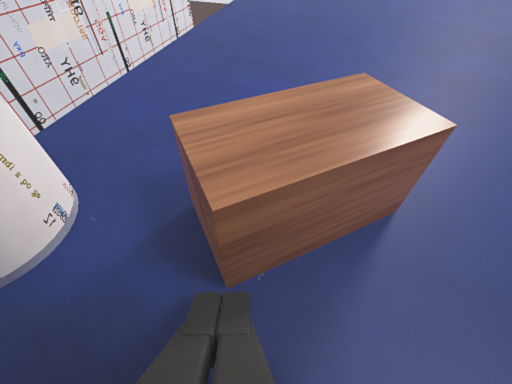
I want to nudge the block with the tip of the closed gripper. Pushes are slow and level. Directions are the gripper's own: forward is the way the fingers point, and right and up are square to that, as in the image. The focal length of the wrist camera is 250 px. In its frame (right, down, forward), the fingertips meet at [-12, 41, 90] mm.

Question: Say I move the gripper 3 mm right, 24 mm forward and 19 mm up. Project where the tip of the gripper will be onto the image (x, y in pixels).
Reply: [235, 233]

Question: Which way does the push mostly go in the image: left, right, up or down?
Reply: up

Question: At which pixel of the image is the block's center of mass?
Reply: [301, 171]

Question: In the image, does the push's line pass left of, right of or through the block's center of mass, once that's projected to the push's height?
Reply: Left of it

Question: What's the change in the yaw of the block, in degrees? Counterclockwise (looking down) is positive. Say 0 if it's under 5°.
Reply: -13
